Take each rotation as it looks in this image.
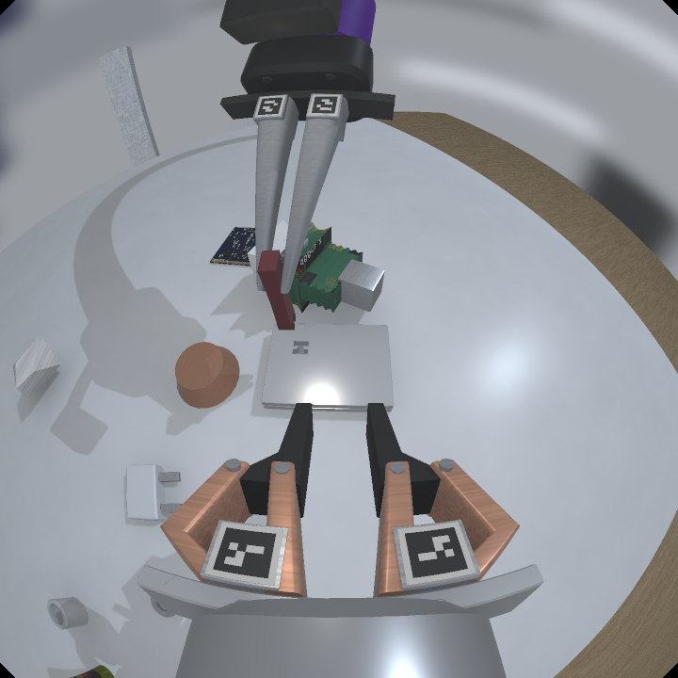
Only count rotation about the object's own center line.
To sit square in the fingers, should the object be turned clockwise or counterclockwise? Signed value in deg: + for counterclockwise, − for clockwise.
-8.9
